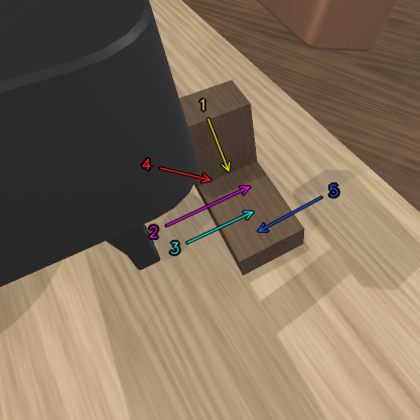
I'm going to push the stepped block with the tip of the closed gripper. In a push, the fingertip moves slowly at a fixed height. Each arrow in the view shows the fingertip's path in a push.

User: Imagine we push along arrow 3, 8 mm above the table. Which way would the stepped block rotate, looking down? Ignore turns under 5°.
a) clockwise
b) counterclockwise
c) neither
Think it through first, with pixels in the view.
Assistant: The push goes from (187, 242) to (252, 212).
In the view, it goes mostly right.
The center of mass is at (230, 172). Projected to the push's height, it's at (233, 186).
The push's line passes below the center of mass.
Pushing right, below the center of mass, turns it counterclockwise.
Answer: b
